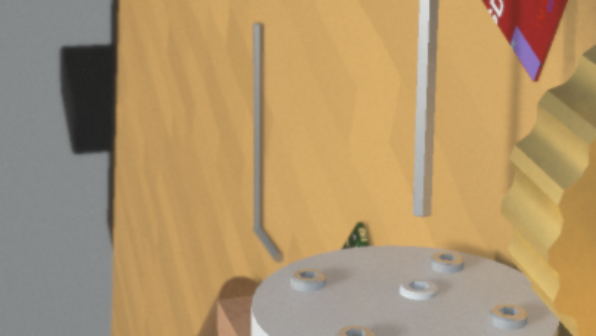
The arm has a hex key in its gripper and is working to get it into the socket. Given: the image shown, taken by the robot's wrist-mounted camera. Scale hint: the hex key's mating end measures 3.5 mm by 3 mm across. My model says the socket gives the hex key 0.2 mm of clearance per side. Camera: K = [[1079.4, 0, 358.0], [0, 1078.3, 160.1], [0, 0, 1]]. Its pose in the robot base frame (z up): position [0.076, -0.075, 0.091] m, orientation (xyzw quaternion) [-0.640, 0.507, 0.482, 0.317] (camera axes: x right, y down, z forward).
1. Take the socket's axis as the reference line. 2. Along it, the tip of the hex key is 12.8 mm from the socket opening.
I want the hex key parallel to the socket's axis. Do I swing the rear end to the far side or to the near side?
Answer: near side

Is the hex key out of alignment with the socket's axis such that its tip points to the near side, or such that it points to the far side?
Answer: near side

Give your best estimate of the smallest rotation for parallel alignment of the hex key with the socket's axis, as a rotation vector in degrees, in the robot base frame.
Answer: [0, -1, -3]

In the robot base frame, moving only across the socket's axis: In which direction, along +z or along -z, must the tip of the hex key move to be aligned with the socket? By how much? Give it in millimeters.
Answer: 0.0 mm

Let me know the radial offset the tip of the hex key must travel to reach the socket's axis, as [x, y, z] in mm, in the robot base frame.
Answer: [0.0, -0.1, 0.0]

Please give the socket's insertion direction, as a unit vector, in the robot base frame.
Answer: [-1.00, 0.00, 0.00]

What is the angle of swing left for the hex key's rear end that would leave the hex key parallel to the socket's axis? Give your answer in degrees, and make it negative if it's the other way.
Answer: -0.4

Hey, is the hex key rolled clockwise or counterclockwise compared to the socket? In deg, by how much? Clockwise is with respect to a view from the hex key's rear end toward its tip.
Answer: Unclear from this view: probably between 39.0° clockwise and 5.0° clockwise. I'd look again from closer, or from another side.

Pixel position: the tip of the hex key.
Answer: [421, 214]

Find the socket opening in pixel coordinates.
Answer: [418, 285]

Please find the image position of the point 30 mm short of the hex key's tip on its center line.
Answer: [427, 34]

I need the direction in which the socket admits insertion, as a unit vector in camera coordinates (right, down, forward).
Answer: [-0.02, 0.95, 0.30]

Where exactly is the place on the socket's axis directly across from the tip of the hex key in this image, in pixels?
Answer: [421, 214]

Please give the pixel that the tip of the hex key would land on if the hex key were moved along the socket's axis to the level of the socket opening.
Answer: [419, 285]
